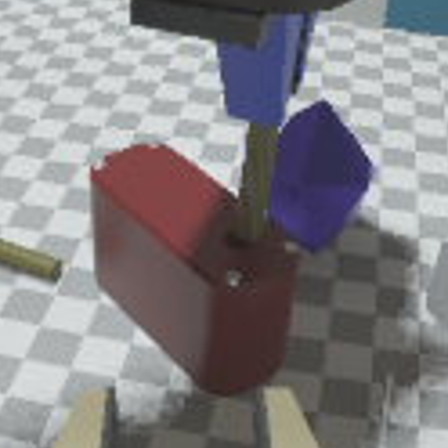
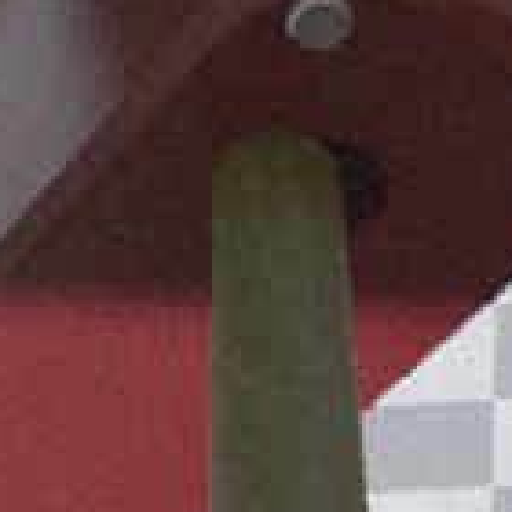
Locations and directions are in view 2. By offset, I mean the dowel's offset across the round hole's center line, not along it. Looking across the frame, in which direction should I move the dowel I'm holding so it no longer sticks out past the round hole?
To the right.

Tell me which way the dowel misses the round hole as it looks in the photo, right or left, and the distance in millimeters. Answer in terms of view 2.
Left, 3.1 millimeters

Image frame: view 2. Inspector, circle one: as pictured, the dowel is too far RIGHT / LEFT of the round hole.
Left

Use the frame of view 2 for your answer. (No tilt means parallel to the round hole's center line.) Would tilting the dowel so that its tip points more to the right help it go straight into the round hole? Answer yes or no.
no

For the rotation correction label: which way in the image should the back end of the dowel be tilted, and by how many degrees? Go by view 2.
Right, 3°

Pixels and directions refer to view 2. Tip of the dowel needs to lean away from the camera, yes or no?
No

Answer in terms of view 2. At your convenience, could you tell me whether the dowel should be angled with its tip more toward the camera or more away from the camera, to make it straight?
Toward

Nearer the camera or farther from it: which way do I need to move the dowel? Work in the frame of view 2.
Farther from it.

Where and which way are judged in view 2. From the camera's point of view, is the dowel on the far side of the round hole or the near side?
The near side

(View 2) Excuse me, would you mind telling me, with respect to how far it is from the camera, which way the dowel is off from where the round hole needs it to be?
Too near the camera
